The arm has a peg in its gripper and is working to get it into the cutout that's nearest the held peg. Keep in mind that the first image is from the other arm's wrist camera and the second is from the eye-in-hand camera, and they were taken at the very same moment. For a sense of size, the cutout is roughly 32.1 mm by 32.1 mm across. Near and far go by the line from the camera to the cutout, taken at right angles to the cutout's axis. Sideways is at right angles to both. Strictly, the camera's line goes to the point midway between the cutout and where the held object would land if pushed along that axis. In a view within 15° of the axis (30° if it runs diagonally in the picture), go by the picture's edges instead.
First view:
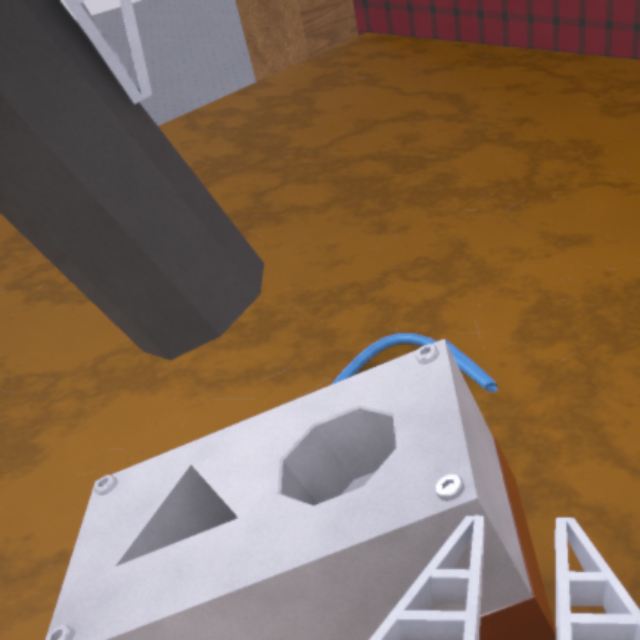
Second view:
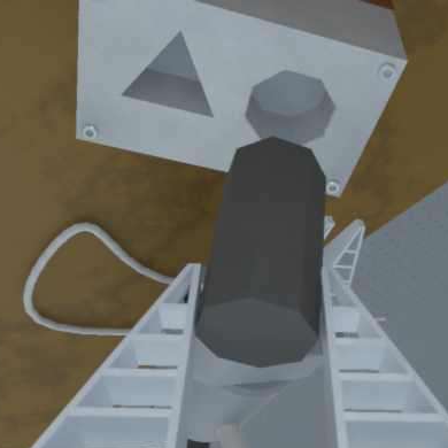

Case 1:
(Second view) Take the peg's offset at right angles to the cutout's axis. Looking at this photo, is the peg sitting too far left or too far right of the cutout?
It's sitting too far left.
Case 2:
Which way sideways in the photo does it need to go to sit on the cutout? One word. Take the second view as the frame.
right
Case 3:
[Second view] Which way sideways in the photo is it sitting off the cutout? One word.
left
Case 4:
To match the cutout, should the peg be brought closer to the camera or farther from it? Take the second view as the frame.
Farther
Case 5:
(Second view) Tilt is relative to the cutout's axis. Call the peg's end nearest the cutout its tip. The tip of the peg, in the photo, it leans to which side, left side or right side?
right
